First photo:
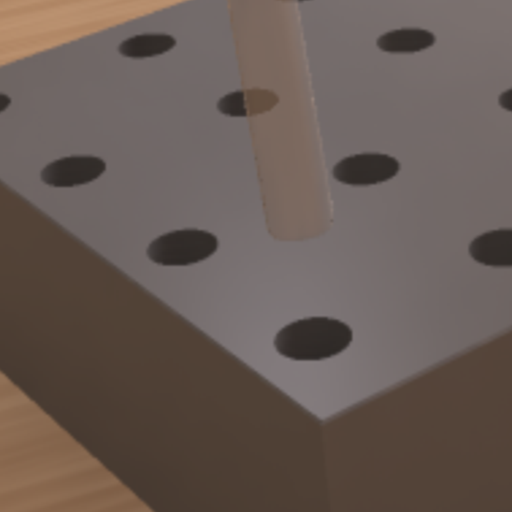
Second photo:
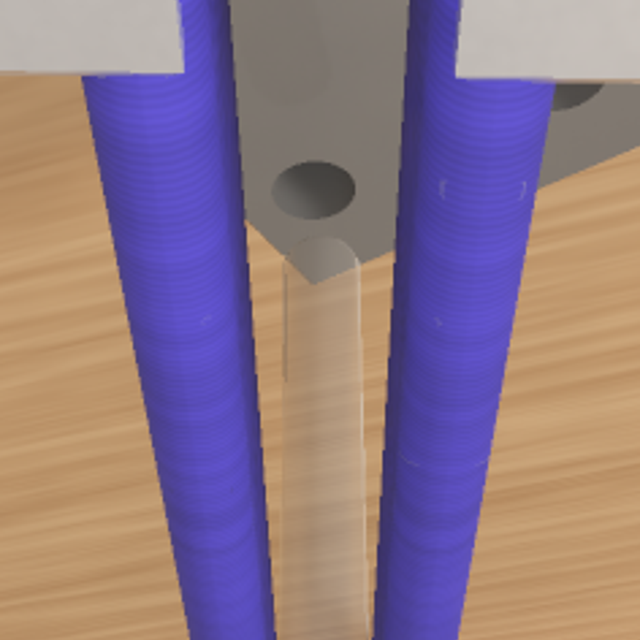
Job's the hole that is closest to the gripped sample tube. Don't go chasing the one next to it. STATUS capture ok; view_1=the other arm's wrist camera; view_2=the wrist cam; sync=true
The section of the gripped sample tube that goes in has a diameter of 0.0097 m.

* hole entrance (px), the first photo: [313, 338]
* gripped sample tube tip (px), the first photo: [301, 229]
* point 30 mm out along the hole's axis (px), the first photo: [292, 148]
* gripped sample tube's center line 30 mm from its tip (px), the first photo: [266, 27]
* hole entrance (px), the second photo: [313, 191]
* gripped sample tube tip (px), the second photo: [321, 261]
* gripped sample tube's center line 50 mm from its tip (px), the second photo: [324, 600]
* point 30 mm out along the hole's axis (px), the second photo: [328, 387]
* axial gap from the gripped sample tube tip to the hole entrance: 15 mm
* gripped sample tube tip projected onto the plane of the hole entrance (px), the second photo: [314, 165]
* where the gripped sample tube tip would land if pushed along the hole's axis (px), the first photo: [311, 320]
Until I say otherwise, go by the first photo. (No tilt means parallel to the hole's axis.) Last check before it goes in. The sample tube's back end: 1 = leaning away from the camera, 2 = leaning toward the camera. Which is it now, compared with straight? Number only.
1
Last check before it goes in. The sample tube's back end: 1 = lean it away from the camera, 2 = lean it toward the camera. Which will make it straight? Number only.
2
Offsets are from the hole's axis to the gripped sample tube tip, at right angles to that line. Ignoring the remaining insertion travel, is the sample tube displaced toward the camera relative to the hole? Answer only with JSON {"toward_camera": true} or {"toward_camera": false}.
{"toward_camera": false}
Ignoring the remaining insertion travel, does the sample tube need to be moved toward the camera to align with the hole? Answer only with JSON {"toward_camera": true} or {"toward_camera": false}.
{"toward_camera": true}
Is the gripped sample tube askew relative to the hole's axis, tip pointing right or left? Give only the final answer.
right
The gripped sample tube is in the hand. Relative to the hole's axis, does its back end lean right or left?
left
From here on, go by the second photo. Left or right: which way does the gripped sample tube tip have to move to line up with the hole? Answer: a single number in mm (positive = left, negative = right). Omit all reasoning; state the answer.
0
